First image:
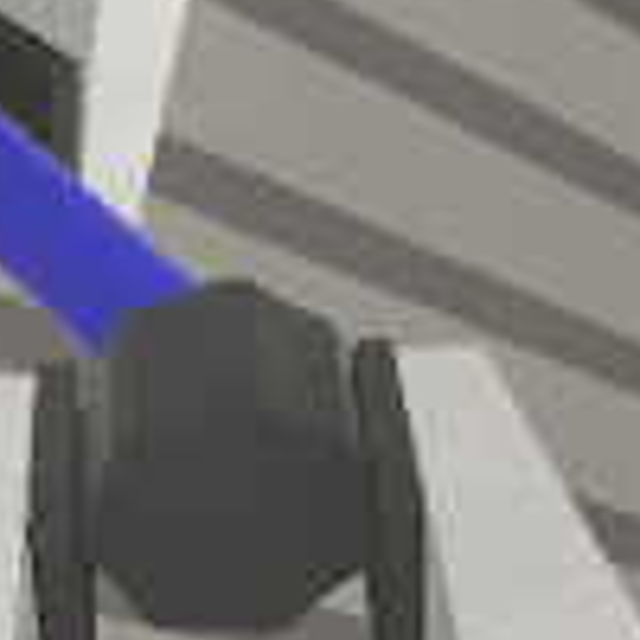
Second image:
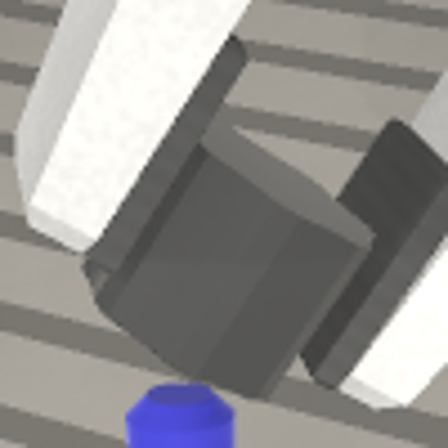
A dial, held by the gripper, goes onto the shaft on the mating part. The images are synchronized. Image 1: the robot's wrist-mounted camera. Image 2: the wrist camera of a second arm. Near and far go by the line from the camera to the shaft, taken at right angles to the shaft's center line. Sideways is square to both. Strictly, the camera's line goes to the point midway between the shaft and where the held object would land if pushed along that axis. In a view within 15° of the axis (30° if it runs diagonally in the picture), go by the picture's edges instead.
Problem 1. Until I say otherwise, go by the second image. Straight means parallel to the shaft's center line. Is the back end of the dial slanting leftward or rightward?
It slants rightward.
